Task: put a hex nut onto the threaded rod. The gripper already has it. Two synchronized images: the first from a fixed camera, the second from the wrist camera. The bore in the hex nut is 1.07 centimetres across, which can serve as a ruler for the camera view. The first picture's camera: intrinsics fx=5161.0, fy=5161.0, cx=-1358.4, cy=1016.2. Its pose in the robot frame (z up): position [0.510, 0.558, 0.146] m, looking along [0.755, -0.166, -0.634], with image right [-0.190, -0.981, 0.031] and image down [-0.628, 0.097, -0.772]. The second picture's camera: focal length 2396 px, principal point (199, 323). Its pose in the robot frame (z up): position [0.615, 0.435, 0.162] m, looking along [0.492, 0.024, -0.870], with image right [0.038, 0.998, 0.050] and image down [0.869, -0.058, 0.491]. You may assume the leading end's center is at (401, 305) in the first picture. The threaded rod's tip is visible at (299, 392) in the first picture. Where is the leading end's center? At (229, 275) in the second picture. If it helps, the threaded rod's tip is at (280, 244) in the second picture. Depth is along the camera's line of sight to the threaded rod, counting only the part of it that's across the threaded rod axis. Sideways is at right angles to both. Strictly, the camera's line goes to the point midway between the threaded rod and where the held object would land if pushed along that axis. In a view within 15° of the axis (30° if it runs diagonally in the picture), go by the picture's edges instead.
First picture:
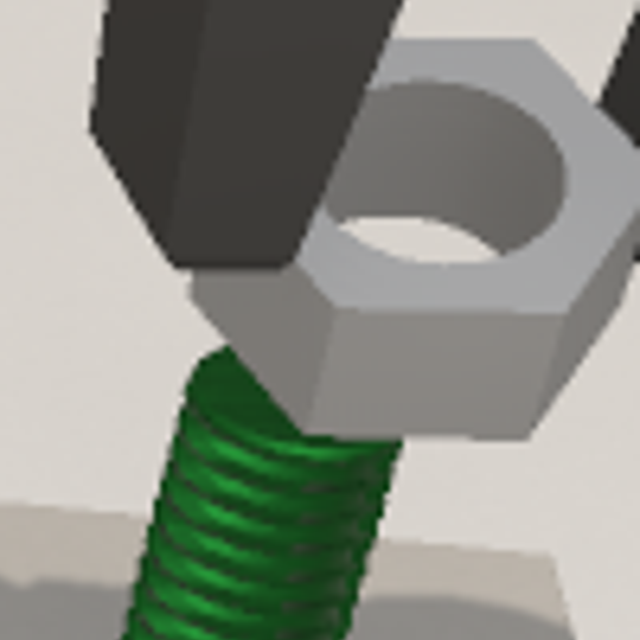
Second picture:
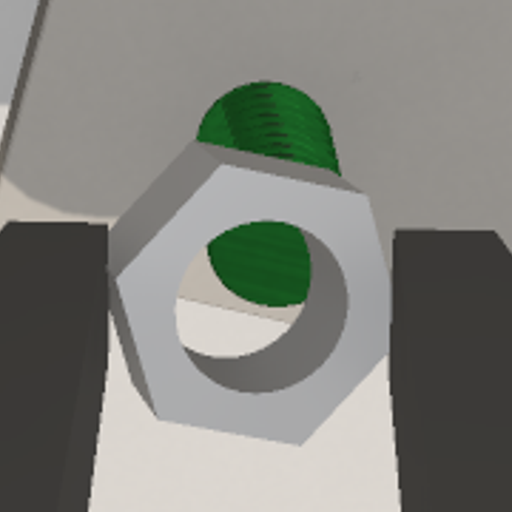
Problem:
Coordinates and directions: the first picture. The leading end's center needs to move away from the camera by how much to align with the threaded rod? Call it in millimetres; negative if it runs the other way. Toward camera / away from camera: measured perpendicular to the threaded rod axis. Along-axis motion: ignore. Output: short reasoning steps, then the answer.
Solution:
The first picture: leading end at (401, 305), threaded rod at (299, 392)
The second picture: leading end at (229, 275), threaded rod at (280, 244)
Let g be the gap along the axis, d the offset away from the first picture's camera, and s the offset to the right in the first picture
s ≈ 3.2 mm
In the first picture it looks 4.7 mm out along the axis: 0.86 g + 0.5 d = 4.7
In the second picture it looks -3.5 mm across the axis (right is positive): -0.65 d - 0.76 s = -3.5
Solving: g = 4.5 mm, d = 1.6 mm
=> -1.6

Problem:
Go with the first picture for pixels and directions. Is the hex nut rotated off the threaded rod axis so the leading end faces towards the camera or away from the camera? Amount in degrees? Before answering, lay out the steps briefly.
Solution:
If it were straight, the hex nut would be seen about 61° from end-on
It's seen about 43° from end-on
Its rear end leans 61 - 43 = 18° towards the camera, so its leading end points away from the camera
=> Away, 18°

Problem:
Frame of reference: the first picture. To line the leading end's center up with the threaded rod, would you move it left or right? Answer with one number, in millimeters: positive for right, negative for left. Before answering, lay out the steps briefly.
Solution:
Leading end at (401, 305), threaded rod at (299, 392)
Gap along the axis ≈ 4.4 mm
Pushed straight on, it lands at (377, 390)
Its miss has a component of 74.0 px right
Scale that way ≈ 23.23 px/mm
Offset = 74.0 / 23.23 = 3.2 mm
=> -3.2
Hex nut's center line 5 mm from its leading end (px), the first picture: (422, 227)
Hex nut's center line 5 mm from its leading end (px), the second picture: (248, 294)
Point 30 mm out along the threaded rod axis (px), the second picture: (324, 499)
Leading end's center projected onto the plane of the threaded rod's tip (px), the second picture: (225, 243)

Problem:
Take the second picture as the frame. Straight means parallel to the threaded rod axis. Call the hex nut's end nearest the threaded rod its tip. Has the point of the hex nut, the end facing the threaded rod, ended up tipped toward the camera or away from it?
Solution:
Away from it

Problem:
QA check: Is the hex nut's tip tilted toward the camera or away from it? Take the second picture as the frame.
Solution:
The tip is tilted 13° away from the camera.

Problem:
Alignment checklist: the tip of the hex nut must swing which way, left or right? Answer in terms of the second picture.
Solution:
right

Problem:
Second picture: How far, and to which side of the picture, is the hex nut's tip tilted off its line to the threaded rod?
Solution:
12° to the left
